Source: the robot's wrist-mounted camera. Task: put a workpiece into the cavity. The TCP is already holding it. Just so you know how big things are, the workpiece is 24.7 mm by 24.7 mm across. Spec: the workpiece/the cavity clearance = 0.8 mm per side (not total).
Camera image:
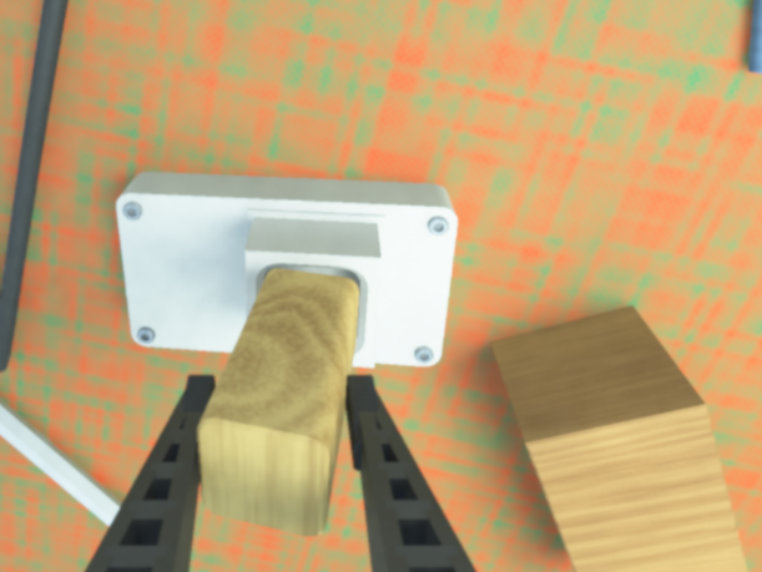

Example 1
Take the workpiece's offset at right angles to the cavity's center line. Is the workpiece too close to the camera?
Yes.

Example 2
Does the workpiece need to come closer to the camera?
No.

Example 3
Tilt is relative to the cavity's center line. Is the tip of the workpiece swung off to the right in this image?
Yes.

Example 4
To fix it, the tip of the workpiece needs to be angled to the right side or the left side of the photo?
It needs to be angled to the left side.
